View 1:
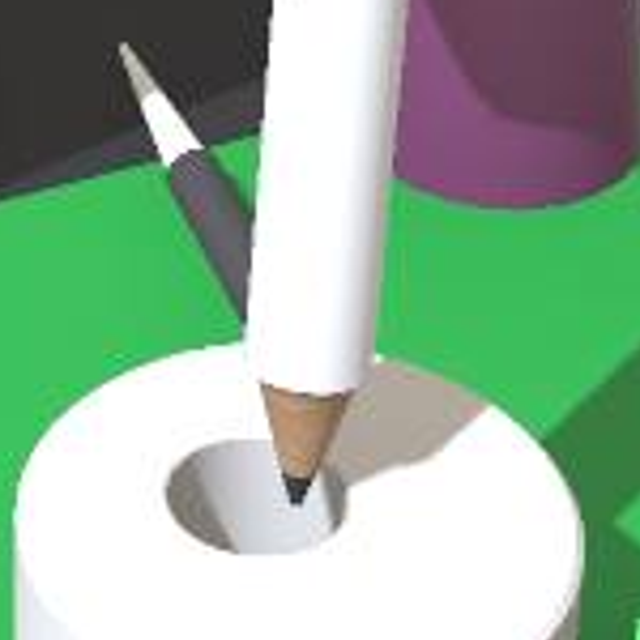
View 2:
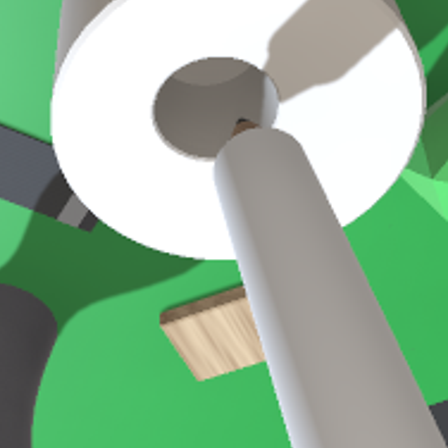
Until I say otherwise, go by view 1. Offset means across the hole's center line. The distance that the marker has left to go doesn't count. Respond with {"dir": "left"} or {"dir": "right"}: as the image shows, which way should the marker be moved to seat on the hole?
{"dir": "left"}
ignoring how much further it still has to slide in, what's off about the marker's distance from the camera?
it's too close
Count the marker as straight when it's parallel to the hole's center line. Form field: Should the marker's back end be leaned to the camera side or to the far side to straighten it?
The back end should be leaned 11.9° to the camera side.
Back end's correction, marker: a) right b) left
b
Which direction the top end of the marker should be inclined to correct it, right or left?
It should be inclined to the left.
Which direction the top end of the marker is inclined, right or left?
It is inclined to the right.
